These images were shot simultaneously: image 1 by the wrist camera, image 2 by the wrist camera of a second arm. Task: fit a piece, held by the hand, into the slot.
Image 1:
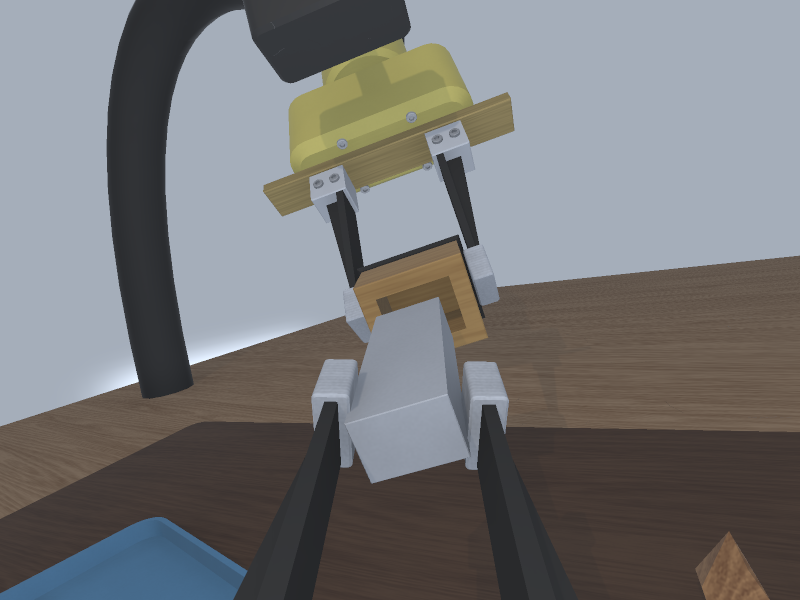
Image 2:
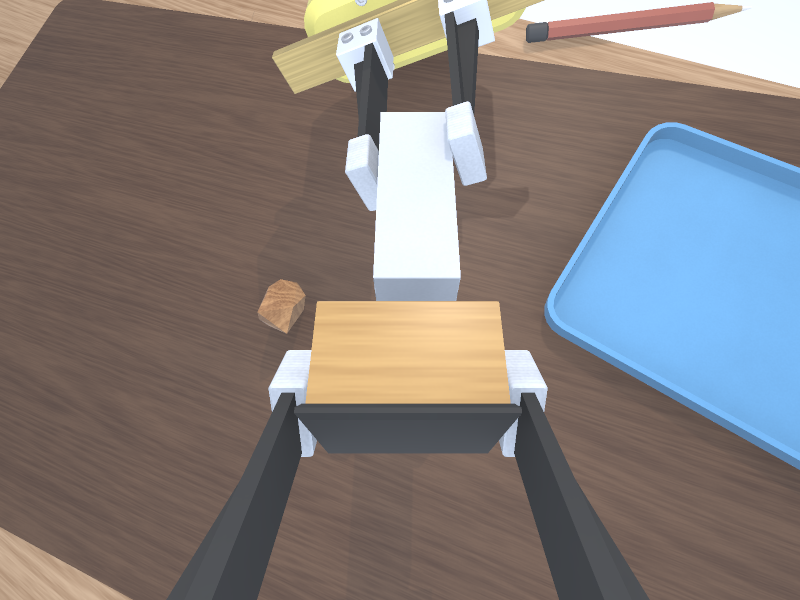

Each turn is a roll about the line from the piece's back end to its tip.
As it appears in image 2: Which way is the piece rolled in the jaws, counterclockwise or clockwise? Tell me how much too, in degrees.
Clockwise, 20 deg
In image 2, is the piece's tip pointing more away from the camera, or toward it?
Toward
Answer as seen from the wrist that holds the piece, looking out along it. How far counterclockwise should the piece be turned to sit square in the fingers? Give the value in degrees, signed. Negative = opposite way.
-20
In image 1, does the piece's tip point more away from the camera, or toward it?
Away
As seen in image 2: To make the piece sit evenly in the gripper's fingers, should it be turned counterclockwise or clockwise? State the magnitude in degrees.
Counterclockwise, 20 deg
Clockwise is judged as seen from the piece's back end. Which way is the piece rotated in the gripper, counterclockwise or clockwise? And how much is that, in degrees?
Counterclockwise, 20 deg
